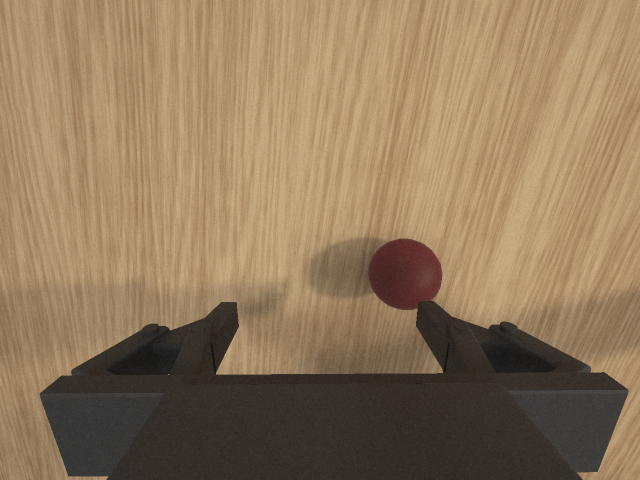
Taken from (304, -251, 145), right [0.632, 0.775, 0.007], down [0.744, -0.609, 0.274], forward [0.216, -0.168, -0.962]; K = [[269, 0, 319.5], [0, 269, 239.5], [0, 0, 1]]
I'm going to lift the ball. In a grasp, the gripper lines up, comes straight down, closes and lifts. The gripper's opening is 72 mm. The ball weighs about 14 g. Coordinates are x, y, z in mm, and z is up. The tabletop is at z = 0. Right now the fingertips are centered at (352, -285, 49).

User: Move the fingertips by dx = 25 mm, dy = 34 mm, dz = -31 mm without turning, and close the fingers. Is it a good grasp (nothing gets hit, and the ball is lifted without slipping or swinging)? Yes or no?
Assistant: Yes
